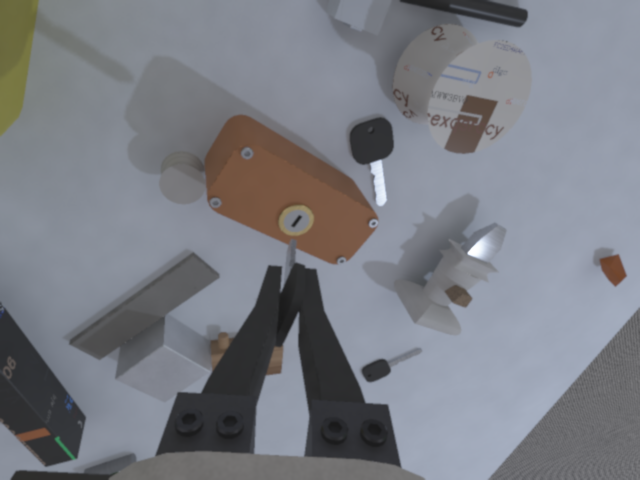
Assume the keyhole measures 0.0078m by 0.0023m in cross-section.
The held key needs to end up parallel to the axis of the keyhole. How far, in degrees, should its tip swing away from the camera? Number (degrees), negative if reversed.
-12
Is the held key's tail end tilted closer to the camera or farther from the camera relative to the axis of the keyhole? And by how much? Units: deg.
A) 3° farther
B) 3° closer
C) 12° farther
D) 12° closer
D
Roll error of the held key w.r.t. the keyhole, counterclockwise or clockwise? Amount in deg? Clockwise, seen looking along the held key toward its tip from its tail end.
counterclockwise, 13°
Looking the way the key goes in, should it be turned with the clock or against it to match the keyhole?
With it
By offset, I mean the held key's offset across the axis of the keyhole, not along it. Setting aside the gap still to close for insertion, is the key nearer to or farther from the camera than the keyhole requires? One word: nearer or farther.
nearer
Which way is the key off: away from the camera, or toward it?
toward
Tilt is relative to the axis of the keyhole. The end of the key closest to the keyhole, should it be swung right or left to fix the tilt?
It should be swung left.
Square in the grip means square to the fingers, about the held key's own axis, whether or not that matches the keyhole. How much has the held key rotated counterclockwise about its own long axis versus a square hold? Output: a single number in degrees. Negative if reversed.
-17
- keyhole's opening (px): (296, 221)
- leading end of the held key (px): (292, 242)
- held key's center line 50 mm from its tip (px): (287, 311)
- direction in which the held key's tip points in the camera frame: [-0.01, -0.47, 0.88]
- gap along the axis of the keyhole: 30.3 mm
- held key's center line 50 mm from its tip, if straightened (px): (320, 325)
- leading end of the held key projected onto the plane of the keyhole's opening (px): (280, 207)
